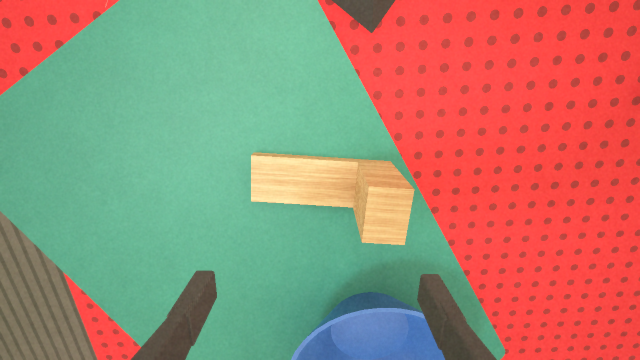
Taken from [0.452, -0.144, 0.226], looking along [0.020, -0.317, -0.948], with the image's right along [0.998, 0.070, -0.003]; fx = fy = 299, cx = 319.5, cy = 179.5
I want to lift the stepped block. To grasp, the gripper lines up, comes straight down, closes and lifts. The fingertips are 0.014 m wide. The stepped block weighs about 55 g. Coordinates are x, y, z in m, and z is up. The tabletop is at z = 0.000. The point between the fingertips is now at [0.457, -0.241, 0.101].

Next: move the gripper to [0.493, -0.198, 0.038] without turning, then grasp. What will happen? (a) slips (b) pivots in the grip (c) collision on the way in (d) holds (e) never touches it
d

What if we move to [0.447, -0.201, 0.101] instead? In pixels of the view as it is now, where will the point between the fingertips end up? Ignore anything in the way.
[301, 210]

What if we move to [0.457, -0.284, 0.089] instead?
[312, 334]

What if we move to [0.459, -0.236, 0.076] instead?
[320, 250]
